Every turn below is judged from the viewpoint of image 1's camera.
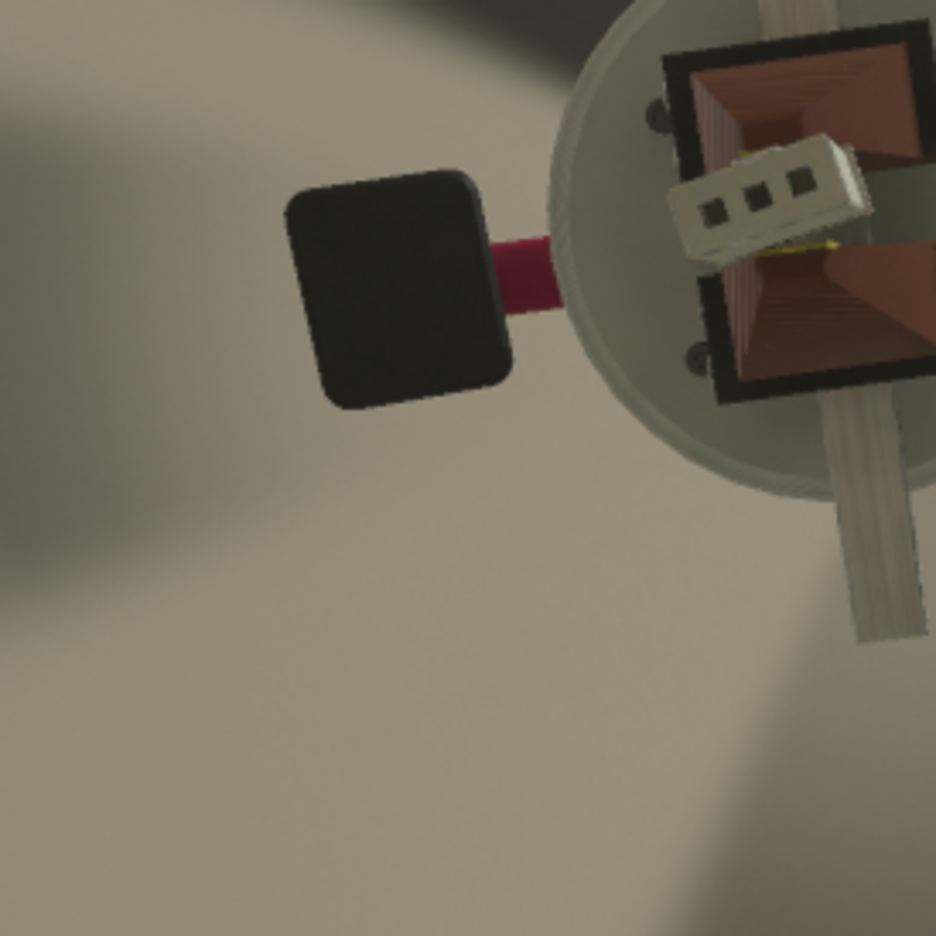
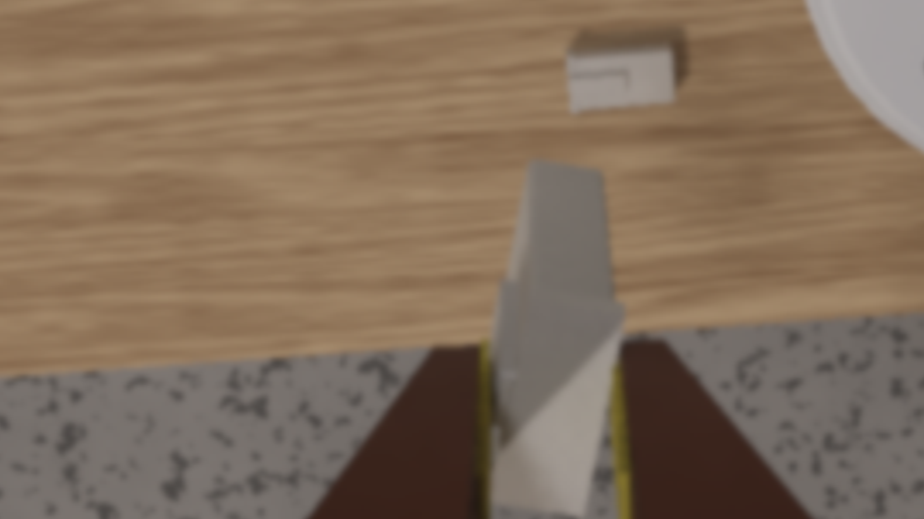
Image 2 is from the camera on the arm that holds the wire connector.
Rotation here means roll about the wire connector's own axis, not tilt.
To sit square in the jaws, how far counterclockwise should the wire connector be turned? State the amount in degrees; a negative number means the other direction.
-12
